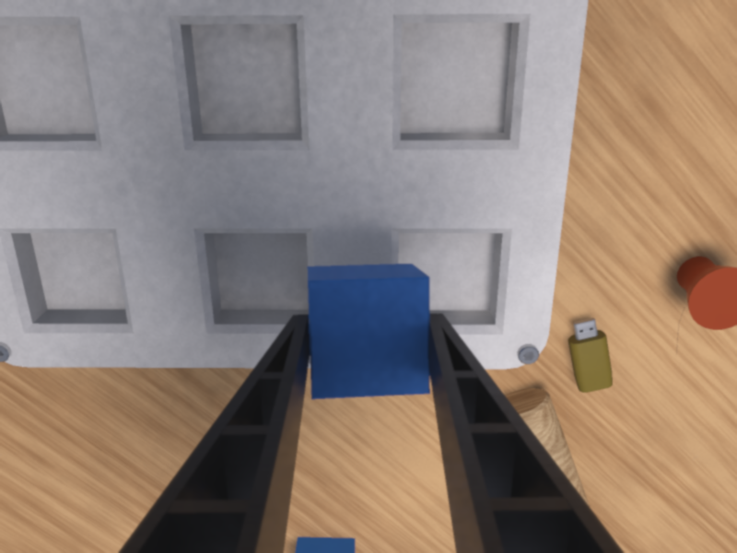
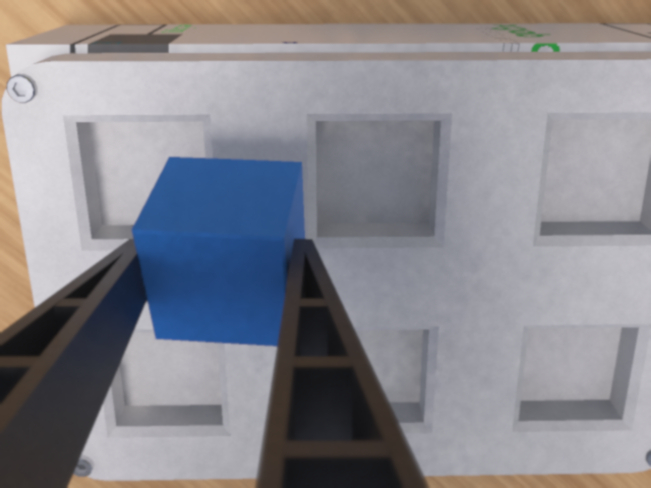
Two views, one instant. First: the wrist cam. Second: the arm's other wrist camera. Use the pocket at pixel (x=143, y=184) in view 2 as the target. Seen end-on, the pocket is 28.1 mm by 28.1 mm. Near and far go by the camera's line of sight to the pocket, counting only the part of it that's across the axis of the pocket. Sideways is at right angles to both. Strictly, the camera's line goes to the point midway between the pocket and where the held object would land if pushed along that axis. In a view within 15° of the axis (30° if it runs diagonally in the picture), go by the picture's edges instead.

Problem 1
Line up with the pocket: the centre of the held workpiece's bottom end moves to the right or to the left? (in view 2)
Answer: Left

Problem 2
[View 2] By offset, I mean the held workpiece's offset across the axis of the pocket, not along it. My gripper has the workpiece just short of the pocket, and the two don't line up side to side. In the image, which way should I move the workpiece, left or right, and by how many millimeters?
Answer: Left, 21.0 mm

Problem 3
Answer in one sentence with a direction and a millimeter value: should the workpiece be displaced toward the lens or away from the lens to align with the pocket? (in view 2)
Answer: It should be displaced 11.4 mm away from the lens.

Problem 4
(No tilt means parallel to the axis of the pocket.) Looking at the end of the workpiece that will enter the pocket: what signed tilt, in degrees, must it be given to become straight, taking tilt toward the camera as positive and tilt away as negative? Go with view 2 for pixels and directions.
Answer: -17°
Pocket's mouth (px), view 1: (449, 283)
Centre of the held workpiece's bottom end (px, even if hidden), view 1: (360, 315)
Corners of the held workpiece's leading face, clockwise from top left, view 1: (309, 267), (409, 265), (410, 362), (312, 366)
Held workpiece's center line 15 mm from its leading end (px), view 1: (366, 329)
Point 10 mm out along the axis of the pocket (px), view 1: (452, 298)
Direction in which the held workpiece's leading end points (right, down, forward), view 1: [-0.09, -0.14, 0.99]
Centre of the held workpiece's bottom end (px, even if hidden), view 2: (241, 212)
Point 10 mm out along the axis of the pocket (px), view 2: (133, 199)
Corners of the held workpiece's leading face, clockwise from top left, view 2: (172, 157), (300, 162), (304, 263), (188, 257)
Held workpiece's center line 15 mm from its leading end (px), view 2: (226, 258)
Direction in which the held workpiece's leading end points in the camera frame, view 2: [0.09, -0.61, 0.79]
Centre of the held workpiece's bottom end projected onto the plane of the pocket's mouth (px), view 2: (249, 183)
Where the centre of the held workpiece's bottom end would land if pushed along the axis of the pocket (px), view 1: (362, 283)
